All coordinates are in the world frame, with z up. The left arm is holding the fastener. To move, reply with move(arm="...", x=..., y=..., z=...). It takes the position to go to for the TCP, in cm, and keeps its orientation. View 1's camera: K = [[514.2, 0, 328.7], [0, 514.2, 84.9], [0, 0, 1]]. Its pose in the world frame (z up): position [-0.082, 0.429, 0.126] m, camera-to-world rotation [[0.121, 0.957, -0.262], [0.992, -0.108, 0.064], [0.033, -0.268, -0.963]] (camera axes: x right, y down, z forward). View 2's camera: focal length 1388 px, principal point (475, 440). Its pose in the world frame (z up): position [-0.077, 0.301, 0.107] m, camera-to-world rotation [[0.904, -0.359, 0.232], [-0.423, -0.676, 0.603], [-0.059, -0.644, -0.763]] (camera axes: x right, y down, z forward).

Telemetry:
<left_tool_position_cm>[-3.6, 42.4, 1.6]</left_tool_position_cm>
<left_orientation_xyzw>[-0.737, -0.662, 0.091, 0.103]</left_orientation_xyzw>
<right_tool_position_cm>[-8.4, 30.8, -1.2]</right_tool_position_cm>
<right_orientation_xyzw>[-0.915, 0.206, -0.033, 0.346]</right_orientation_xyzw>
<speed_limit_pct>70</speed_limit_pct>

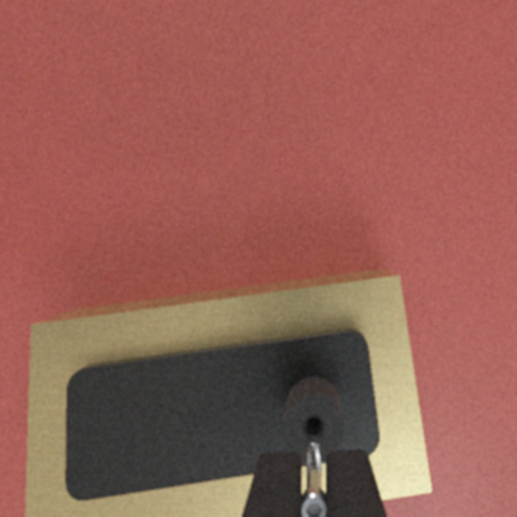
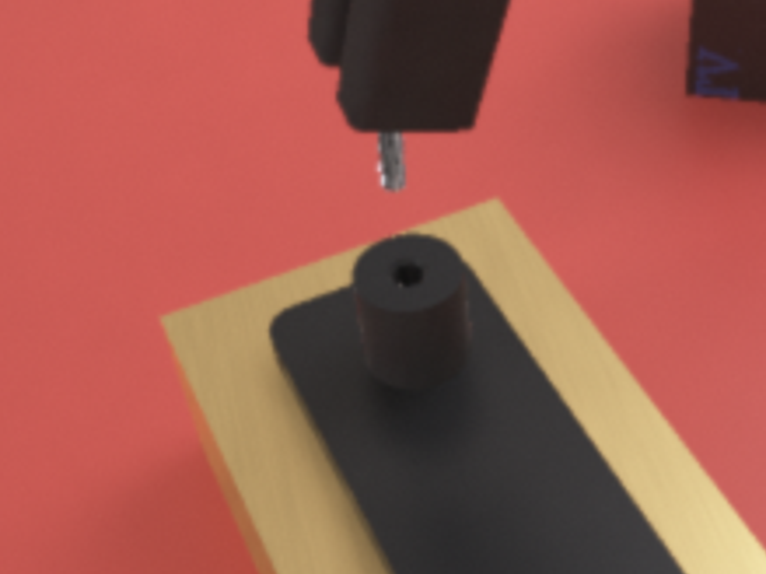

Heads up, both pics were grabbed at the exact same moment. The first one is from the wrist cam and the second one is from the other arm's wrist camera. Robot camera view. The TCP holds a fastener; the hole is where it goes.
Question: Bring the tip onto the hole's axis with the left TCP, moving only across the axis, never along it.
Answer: move(arm="left", x=-3.6, y=42.4, z=1.6)
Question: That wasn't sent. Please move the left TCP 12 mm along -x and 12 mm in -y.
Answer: move(arm="left", x=-4.8, y=41.2, z=1.6)
